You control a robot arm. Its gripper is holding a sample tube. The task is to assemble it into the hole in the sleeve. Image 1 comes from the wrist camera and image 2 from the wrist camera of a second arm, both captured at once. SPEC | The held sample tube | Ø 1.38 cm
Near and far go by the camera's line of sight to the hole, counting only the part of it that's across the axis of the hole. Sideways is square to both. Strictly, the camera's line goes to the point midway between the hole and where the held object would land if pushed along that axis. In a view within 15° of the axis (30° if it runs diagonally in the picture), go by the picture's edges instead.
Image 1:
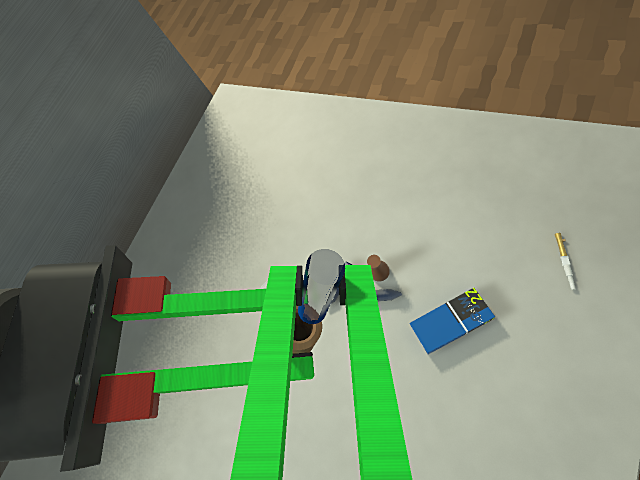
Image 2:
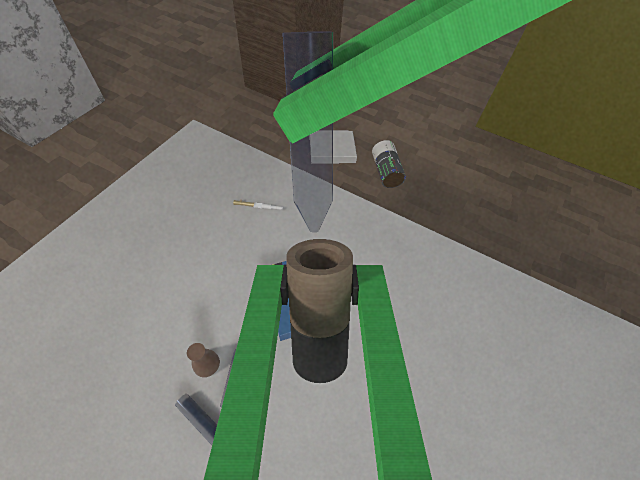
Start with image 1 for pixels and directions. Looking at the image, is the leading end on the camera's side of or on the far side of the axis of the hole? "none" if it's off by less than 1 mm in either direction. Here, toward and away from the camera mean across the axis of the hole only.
far side
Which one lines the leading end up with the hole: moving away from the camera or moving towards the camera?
towards
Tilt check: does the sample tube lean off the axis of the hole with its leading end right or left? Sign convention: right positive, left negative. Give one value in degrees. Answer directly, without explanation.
2
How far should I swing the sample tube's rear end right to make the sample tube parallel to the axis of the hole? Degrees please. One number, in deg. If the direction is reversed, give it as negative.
2
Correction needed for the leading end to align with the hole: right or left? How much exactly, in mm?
left, 4 mm
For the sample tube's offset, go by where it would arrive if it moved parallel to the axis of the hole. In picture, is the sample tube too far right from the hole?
Yes
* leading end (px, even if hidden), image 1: [310, 317]
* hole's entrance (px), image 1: [299, 325]
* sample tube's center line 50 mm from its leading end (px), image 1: [321, 280]
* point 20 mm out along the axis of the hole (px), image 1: [303, 315]
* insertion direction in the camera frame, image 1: [-0.15, 0.46, 0.87]
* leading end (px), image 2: [314, 230]
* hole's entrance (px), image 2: [319, 255]
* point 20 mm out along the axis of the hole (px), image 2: [319, 205]
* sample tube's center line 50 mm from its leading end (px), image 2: [309, 82]
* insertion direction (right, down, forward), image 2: [0.00, 0.86, 0.51]
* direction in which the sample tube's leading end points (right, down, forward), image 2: [0.02, 0.85, 0.53]
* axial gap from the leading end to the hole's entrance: 8 mm
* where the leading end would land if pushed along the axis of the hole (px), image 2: [314, 248]
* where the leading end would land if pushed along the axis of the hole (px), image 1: [308, 321]
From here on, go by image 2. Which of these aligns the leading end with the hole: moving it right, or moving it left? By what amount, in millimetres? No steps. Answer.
right, 2 mm
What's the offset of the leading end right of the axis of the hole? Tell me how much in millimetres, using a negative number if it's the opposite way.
-2
